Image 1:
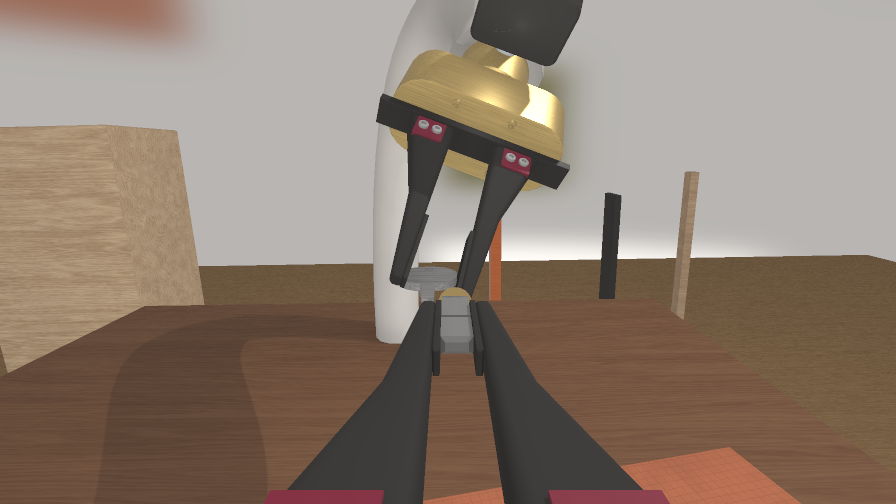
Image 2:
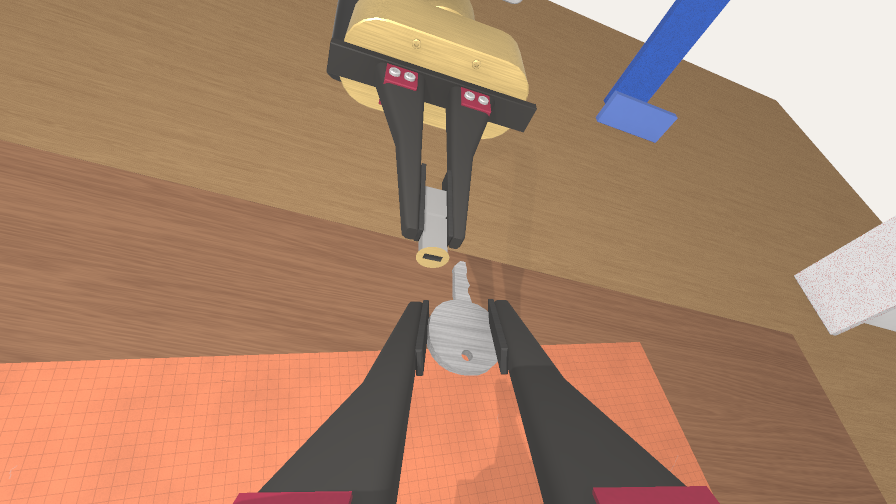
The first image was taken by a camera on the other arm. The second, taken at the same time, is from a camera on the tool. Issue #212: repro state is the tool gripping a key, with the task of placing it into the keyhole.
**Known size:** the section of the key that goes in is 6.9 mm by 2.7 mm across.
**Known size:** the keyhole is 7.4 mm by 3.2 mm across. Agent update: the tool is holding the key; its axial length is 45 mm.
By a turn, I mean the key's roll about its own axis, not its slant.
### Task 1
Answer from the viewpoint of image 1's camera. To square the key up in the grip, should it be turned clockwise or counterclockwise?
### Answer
Clockwise
